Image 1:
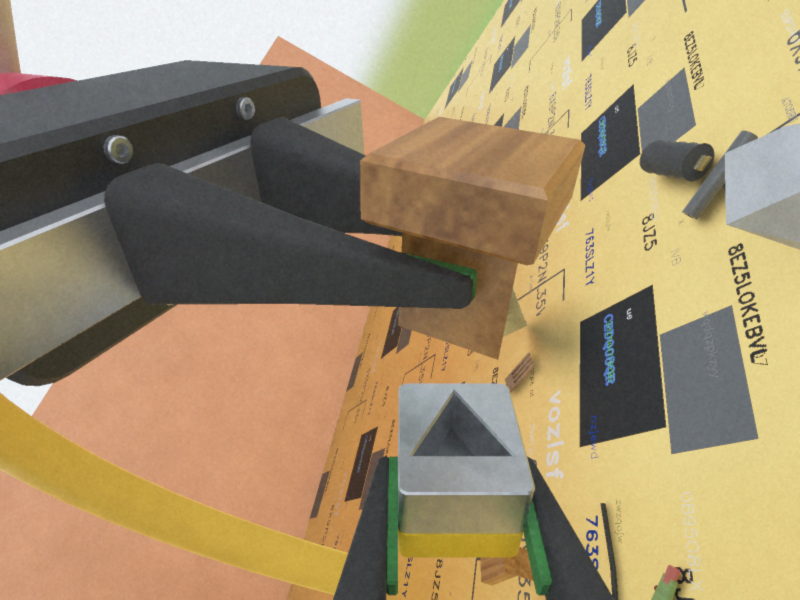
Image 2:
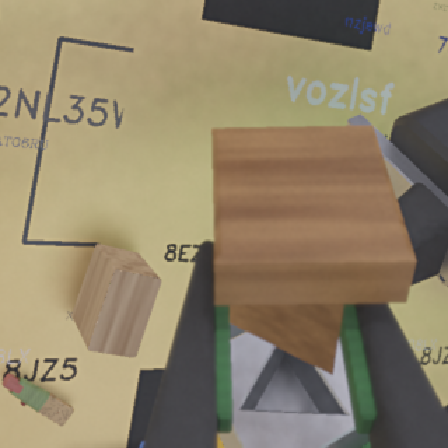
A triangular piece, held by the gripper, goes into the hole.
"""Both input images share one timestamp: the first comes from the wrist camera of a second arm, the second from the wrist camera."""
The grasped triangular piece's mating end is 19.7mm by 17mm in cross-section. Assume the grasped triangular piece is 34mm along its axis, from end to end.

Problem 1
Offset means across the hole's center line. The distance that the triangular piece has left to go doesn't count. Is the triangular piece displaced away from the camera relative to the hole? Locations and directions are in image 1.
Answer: Yes
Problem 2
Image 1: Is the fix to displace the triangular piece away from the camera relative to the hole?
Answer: No
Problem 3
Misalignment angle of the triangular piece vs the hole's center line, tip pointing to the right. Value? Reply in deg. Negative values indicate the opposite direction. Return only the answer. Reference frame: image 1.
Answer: -2
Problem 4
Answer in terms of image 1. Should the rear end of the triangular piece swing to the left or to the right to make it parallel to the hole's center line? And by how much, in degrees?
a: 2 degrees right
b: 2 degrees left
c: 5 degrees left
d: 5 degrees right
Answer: b
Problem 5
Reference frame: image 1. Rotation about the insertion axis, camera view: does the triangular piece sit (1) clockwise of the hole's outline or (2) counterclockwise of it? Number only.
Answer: 1
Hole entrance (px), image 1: [459, 431]
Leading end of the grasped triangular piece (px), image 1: [457, 325]
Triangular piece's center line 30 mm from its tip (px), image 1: [478, 172]
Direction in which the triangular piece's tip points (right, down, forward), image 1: [-0.04, 0.82, 0.57]
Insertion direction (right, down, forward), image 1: [0.00, 0.82, 0.57]
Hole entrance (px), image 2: [291, 379]
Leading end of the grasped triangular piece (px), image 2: [291, 320]
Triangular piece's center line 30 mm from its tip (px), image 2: [301, 201]
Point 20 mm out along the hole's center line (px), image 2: [298, 324]
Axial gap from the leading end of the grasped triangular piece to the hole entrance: 26.3 mm
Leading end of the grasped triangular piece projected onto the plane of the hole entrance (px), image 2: [282, 396]
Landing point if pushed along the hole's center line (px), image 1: [449, 419]
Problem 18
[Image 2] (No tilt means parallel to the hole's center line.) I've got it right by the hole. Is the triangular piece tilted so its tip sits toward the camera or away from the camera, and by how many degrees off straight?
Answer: Tip toward the camera, 2°
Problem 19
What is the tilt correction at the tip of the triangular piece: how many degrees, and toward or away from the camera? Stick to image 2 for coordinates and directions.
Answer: 2° away from the camera
